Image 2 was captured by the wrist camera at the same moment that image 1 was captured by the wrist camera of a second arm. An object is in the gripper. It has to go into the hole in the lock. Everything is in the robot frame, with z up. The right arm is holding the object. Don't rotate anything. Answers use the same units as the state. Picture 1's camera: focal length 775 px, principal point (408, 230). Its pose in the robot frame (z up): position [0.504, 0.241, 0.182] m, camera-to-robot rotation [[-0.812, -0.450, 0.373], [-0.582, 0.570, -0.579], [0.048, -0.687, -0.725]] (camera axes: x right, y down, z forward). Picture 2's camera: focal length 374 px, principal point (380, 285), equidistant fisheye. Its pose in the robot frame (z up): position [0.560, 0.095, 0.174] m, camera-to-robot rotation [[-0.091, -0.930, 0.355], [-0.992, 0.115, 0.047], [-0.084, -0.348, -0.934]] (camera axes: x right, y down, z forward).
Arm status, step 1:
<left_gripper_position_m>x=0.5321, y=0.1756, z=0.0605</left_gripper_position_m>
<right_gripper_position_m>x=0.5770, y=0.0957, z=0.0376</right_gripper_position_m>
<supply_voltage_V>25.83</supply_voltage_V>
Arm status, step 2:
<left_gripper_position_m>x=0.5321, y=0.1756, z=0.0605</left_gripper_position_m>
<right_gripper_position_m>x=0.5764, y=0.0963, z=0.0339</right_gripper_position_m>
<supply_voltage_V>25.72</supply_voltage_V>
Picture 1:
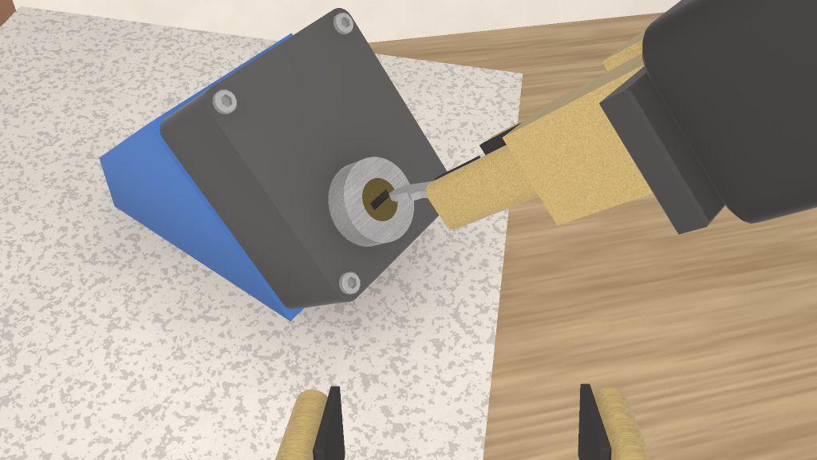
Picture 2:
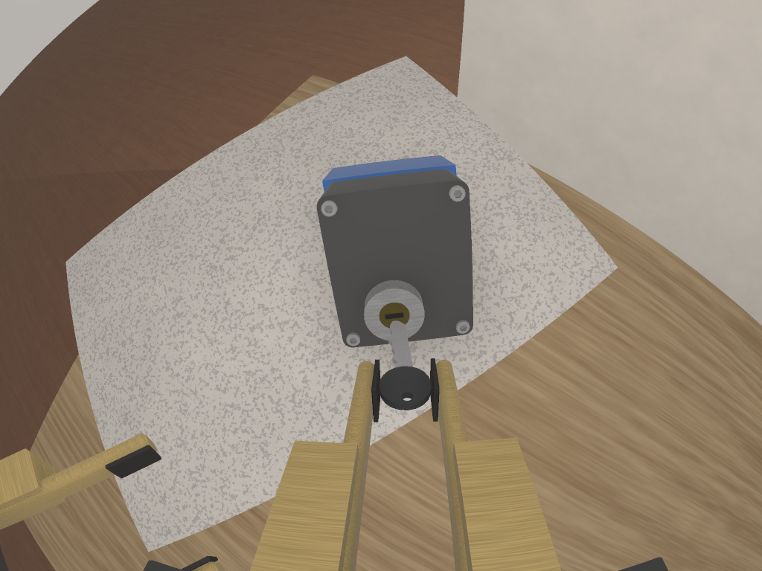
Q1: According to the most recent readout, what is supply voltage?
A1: 25.72 V

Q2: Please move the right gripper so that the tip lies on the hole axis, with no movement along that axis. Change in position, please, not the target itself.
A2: x=-0.0001, y=0.0001, z=-0.0001
